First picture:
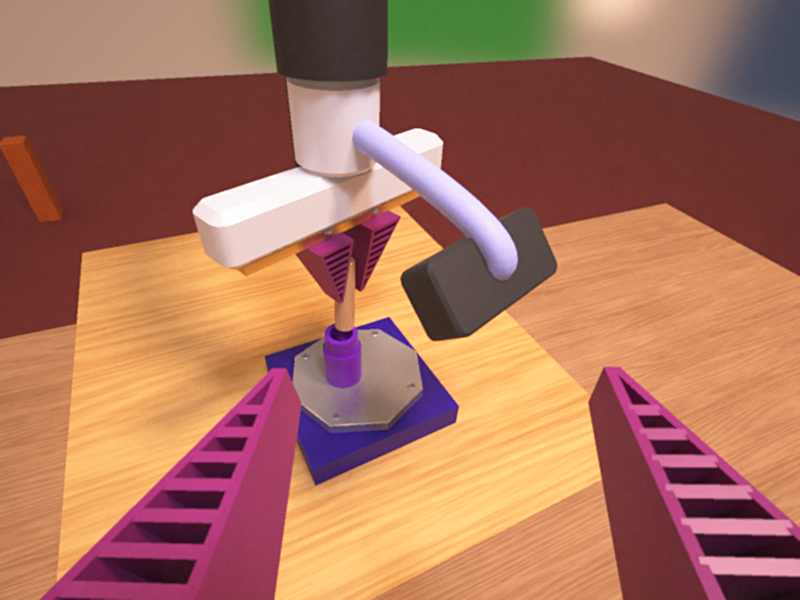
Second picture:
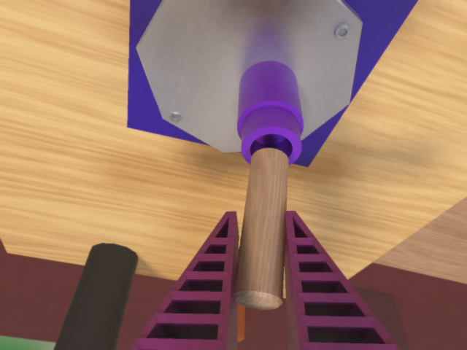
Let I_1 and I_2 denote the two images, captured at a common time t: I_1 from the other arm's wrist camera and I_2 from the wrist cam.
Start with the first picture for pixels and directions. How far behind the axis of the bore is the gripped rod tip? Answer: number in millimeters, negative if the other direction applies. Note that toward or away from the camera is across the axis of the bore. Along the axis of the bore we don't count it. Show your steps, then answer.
The first picture: tip at (344, 326), bore at (341, 333)
The second picture: tip at (269, 158), bore at (271, 149)
Let g be the gap along the axis, d the offset away from the first picture's camera, and s the offset to the right in the first picture
s ≈ 2.6 mm
In the first picture it looks 4.4 mm out along the axis: 0.74 g + 0.68 d = 4.4
In the second picture it looks -0.6 mm across the axis (right is positive): -0.67 d - 0.74 s = -0.6
Solving: g = 7.8 mm, d = -2.0 mm
Final answer: -2.0

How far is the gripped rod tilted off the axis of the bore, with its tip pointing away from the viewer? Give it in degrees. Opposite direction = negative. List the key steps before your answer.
If it were straight, the gripped rod would be seen about 48° from end-on
It's seen about 55° from end-on
Its tail end leans 55 - 48 = 7° away from the viewer, so its tip points toward the viewer
Final answer: -7

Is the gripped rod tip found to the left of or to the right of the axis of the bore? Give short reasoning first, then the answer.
Tip at (344, 326), bore at (341, 333)
Gap along the axis ≈ 7.8 mm
Pushed straight in, it lands at (345, 334)
Its miss has a component of 3.9 px to the right
Scale that way ≈ 1.49 px/mm
Offset = 3.9 / 1.49 = 2.6 mm
Final answer: Right

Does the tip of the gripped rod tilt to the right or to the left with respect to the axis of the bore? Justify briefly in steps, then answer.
Tip at (344, 326)
20 mm back along its center line: (344, 300)
If it were straight, that would be at (343, 302)
The difference has a component of 1.2 px to the right
At about 1.58 px/mm, that's 1.2 / 1.58 = 0.8 mm
Its tail end leans asin(0.8 / 20) = 2° that way, so its tip points to the left
Final answer: Left
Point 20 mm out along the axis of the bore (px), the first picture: (339, 310)
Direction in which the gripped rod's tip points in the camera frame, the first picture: [-0.07, 0.83, 0.55]
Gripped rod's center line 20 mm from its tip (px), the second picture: (265, 206)
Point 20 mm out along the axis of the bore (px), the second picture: (273, 191)
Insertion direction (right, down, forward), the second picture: [0.04, -0.74, 0.67]
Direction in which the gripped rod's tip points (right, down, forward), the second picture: [0.13, -0.78, 0.61]
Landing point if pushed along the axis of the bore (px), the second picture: (269, 143)
